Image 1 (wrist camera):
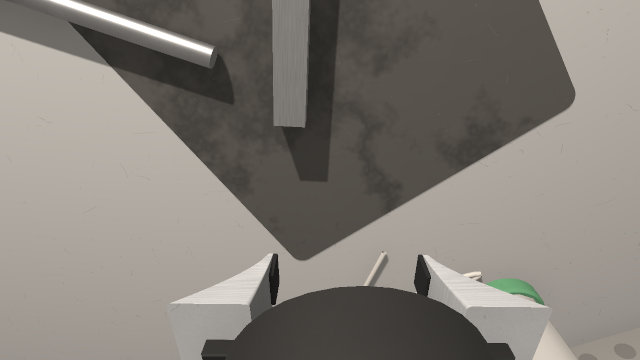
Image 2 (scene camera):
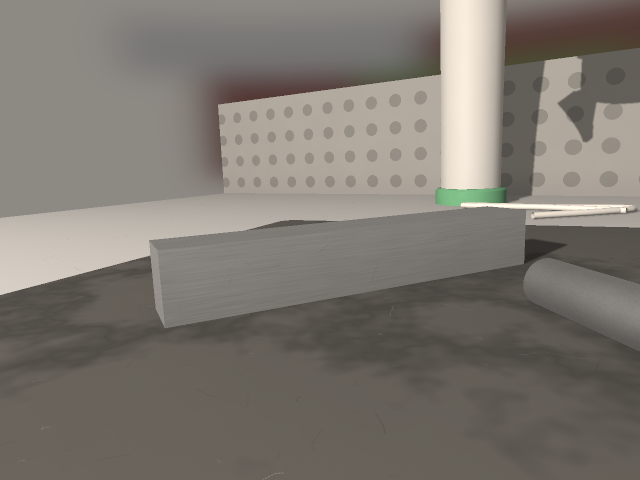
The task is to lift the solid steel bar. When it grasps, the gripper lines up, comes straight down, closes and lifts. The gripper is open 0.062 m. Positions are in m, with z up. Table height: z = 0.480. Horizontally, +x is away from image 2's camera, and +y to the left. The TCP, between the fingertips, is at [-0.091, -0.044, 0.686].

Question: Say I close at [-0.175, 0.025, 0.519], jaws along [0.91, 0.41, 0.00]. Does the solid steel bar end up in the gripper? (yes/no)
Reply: no
